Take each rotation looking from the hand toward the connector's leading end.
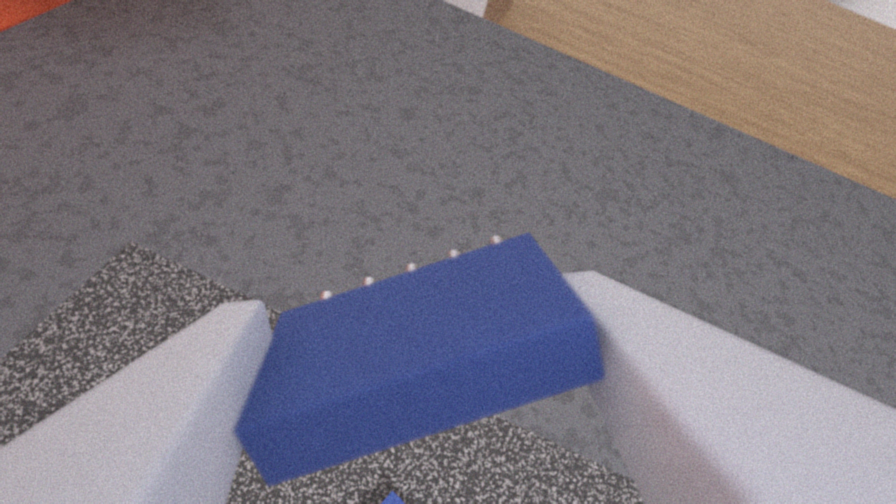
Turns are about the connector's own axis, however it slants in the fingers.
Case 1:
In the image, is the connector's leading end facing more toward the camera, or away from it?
Away
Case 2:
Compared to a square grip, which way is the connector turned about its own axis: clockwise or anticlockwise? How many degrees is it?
14° anticlockwise
